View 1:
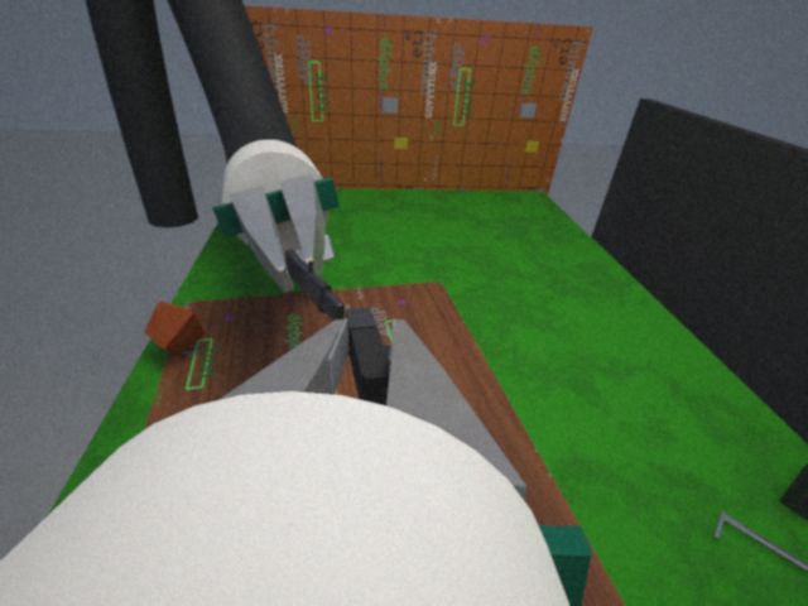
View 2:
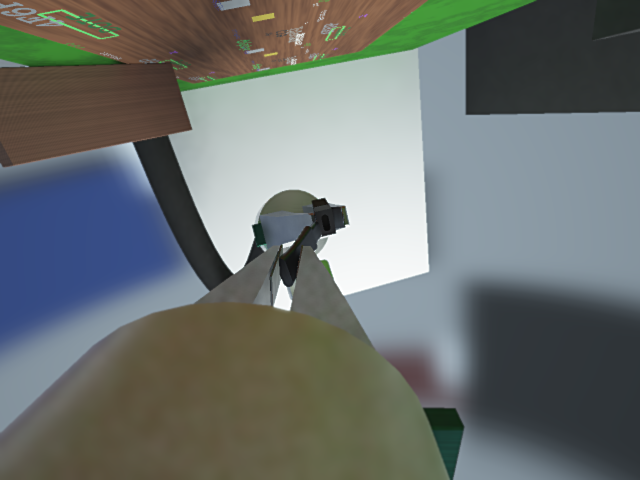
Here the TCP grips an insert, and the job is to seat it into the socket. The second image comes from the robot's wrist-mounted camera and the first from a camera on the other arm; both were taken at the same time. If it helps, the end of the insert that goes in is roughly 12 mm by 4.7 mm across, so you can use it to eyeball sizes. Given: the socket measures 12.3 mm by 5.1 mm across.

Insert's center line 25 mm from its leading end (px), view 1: [317, 290]
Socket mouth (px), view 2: [326, 222]
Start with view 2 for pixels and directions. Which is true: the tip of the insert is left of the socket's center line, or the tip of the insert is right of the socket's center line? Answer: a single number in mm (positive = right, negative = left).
-6.8
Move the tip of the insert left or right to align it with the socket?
Right
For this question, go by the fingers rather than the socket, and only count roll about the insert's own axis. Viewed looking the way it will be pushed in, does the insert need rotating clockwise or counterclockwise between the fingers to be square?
clockwise
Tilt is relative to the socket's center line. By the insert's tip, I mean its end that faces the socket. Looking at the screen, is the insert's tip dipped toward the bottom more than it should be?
No
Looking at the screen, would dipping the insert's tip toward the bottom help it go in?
Yes
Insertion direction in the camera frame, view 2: [-0.07, -0.31, 0.95]
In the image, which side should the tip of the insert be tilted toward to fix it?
Left
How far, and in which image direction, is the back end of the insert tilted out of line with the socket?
21° to the left
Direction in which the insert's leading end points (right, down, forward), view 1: [0.58, 0.51, -0.63]
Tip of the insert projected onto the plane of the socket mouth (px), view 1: [343, 325]
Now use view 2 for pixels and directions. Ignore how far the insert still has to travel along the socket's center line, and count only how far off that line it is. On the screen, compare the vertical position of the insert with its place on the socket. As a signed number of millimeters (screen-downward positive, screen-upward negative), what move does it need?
-1.7 mm
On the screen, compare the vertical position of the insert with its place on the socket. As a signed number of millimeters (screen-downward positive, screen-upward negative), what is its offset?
+1.7 mm
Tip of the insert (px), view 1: [340, 314]
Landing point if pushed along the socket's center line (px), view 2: [316, 225]
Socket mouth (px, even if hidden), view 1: [357, 325]
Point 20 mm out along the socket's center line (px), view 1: [351, 304]
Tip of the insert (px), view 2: [317, 229]
